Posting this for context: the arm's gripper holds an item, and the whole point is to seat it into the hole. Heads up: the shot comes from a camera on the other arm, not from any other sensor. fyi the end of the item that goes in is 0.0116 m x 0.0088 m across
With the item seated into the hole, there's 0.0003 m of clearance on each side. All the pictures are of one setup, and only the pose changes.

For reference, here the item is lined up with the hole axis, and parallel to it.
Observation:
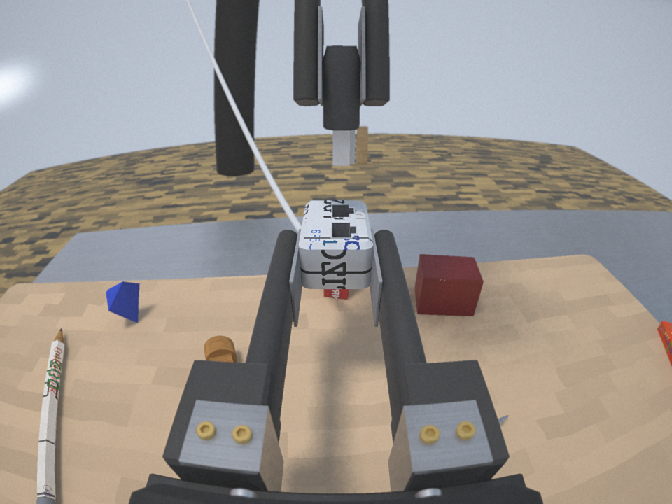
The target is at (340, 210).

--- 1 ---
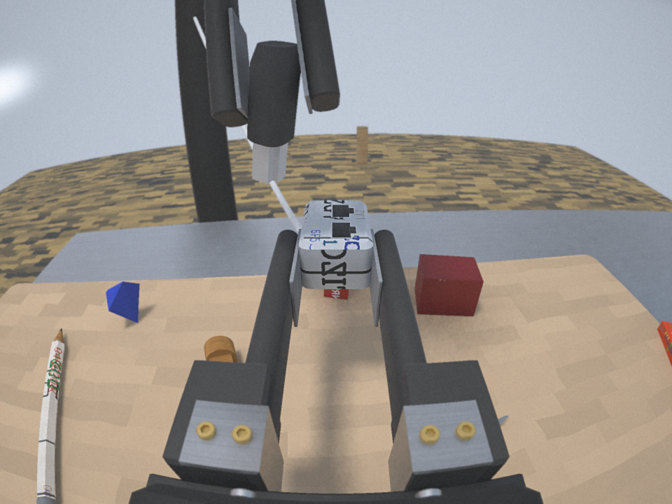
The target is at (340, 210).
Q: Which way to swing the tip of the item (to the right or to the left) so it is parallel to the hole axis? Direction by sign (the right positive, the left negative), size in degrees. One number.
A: 7
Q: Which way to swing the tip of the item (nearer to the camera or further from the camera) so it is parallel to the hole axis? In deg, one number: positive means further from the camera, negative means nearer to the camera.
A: -10
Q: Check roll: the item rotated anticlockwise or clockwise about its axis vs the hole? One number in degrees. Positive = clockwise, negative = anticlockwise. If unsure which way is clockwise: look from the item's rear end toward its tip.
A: 24
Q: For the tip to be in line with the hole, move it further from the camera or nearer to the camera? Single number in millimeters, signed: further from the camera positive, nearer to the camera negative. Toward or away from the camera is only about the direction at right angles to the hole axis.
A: 18.5
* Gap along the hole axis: 24.6 mm
